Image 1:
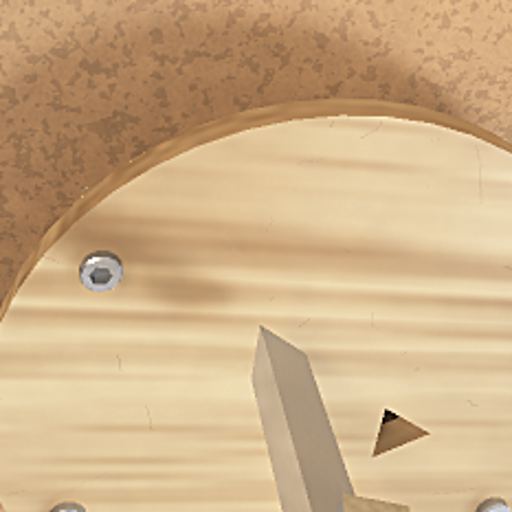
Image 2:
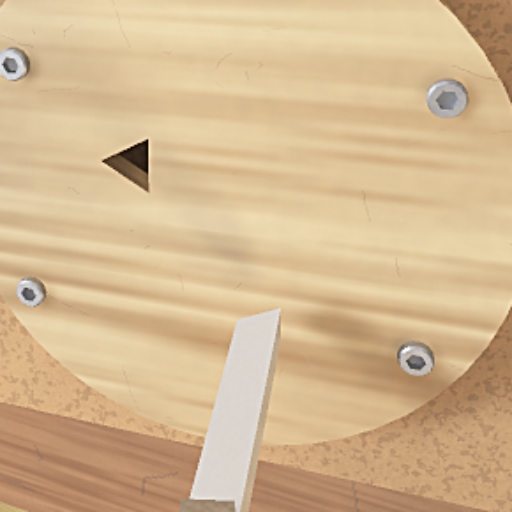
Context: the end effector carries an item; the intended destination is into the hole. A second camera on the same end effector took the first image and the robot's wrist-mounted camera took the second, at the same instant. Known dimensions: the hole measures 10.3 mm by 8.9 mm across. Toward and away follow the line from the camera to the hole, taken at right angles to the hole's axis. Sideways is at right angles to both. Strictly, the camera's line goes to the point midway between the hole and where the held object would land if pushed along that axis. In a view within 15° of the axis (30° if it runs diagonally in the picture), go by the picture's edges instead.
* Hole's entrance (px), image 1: (396, 433)
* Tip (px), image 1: (272, 352)
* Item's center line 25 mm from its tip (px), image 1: (309, 481)
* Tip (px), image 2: (265, 324)
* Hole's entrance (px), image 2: (132, 164)
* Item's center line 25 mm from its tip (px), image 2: (236, 457)
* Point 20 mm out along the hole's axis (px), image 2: (88, 216)
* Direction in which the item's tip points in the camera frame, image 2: [0.28, -0.46, 0.84]
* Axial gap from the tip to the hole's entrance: 8 mm
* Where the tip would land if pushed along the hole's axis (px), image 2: (273, 298)
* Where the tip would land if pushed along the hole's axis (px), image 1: (264, 314)
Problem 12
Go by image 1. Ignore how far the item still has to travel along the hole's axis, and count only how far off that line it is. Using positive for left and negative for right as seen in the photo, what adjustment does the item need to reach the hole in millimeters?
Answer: -15 mm
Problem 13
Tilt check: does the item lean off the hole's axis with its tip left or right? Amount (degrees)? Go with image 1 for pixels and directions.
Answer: Left, 4 degrees
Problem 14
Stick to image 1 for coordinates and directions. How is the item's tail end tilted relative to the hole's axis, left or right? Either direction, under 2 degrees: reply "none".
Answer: Right
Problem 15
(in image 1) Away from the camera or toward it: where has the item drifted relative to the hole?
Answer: Toward it
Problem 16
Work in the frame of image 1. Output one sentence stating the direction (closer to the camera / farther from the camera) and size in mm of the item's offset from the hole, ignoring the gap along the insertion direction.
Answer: The item is 31 mm closer to the camera.
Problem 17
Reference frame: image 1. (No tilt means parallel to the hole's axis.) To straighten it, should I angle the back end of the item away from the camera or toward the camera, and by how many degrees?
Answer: Away from the camera, 9 degrees
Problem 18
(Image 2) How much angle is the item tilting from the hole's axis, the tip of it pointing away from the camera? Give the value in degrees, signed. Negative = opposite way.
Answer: -9
